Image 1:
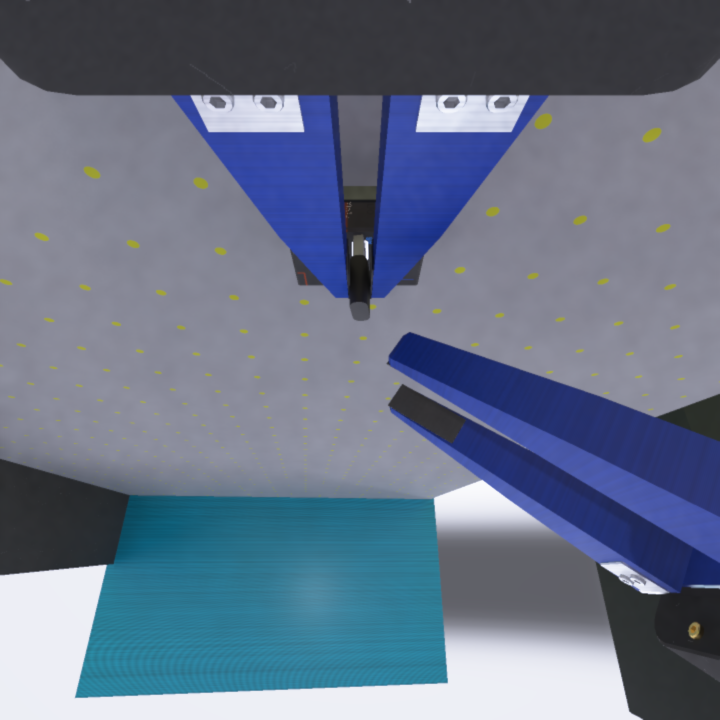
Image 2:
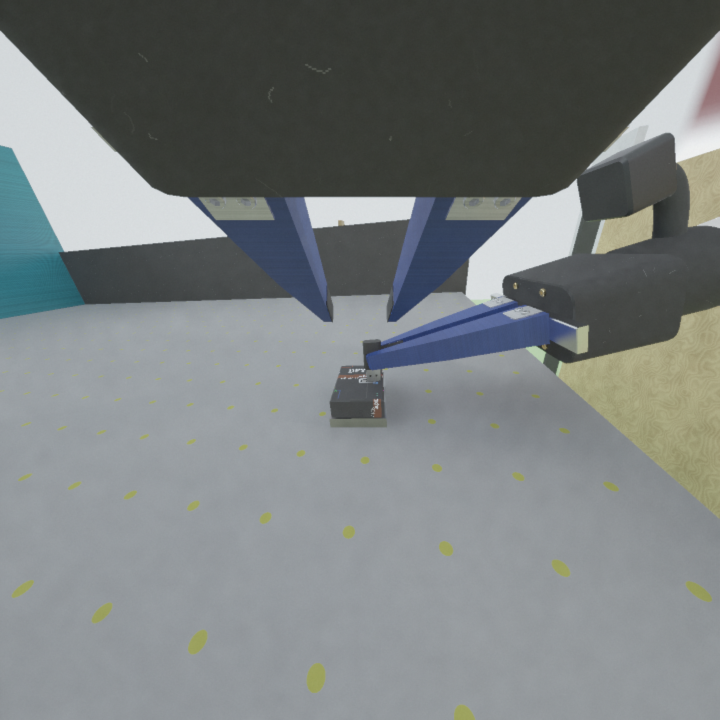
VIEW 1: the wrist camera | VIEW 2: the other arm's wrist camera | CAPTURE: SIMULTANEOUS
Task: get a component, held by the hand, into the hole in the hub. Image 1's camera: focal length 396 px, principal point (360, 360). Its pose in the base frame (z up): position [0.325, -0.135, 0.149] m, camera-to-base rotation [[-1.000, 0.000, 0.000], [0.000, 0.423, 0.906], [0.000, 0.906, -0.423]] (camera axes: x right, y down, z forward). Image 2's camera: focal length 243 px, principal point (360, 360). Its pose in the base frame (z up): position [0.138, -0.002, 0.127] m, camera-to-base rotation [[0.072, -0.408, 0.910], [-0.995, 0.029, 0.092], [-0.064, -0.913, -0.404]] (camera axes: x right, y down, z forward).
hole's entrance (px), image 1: (360, 251)
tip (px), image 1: (360, 243)
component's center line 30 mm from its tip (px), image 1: (360, 299)
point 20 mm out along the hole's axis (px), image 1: (360, 286)
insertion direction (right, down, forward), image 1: [0.00, -0.91, 0.42]
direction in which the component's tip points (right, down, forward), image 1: [0.00, -0.91, 0.42]
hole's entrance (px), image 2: (367, 380)
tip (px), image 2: (373, 380)
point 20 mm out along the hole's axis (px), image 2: (366, 359)
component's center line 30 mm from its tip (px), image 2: (371, 348)
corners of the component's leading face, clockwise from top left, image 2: (366, 379), (379, 378), (380, 380), (366, 382)
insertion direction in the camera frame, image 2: [0.06, 0.91, 0.40]
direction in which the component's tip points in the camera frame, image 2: [0.06, 0.91, 0.40]
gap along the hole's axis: 0.1 mm
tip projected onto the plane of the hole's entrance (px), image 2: (373, 380)
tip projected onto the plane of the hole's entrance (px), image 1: (360, 243)
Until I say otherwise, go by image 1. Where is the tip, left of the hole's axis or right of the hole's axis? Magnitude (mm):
left, 0.1 mm
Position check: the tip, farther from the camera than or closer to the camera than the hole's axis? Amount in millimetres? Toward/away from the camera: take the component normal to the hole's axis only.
closer, 5.3 mm
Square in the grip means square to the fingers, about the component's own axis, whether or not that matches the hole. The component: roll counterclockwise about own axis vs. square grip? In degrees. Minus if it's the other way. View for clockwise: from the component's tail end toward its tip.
8
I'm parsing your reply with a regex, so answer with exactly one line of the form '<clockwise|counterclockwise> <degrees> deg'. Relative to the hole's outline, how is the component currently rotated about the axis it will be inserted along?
counterclockwise 8 deg
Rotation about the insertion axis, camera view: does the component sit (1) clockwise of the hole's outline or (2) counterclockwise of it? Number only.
2
